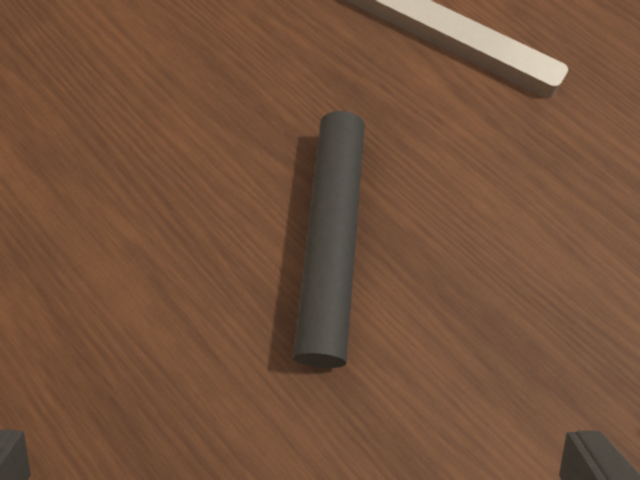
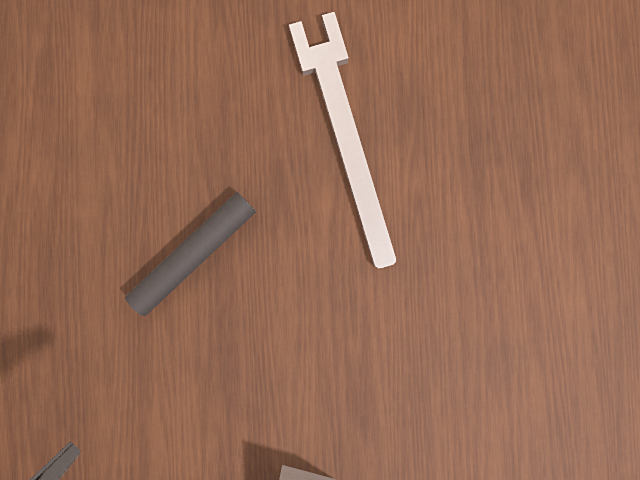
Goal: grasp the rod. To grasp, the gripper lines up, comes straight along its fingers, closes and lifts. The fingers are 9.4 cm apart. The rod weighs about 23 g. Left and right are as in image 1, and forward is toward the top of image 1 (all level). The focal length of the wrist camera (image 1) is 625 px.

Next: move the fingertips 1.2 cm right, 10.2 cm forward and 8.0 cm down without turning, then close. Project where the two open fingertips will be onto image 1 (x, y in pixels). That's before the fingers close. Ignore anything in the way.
(206, 184) and (464, 188)

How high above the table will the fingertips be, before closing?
2.1 cm

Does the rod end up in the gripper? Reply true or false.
false
